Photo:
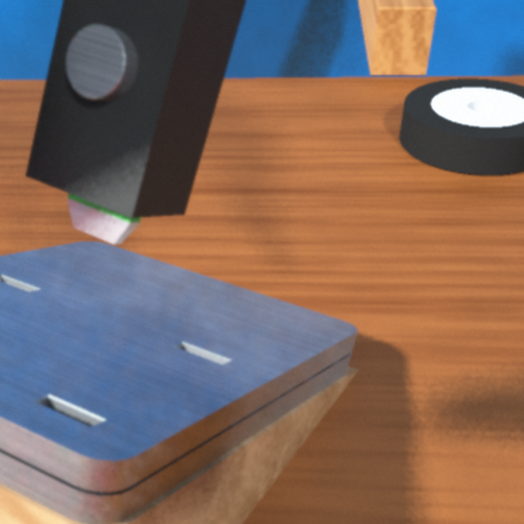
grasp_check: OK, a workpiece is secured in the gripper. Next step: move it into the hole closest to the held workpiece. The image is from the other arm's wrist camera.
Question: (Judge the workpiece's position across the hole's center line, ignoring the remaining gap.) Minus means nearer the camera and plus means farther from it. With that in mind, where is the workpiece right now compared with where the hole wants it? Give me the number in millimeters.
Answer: -2 mm

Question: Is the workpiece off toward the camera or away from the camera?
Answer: toward the camera

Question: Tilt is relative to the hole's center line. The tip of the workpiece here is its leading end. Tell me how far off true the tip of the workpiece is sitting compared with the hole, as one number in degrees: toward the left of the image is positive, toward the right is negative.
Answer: 6°

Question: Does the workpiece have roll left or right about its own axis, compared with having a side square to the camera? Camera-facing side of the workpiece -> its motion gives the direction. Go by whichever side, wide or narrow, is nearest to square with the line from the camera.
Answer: Left

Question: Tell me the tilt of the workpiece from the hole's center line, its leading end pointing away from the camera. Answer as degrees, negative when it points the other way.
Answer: -1

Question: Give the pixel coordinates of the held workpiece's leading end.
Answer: [97, 235]

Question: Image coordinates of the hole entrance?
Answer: [69, 410]

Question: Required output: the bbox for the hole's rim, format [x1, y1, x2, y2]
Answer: [35, 395, 103, 425]

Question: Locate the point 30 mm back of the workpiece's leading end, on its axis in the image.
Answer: [151, 20]

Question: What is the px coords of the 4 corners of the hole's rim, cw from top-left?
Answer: [35, 400], [48, 395], [103, 419], [90, 425]

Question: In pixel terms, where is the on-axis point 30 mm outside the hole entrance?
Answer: [94, 227]

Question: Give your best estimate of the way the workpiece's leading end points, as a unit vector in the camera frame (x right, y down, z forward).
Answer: [-0.27, 0.90, 0.35]

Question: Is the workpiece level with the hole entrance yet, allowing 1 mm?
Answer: No

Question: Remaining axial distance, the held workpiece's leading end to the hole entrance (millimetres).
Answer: 29 mm

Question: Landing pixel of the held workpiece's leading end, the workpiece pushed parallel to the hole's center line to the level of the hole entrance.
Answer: [72, 415]

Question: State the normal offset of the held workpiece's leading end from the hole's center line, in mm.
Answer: 2 mm
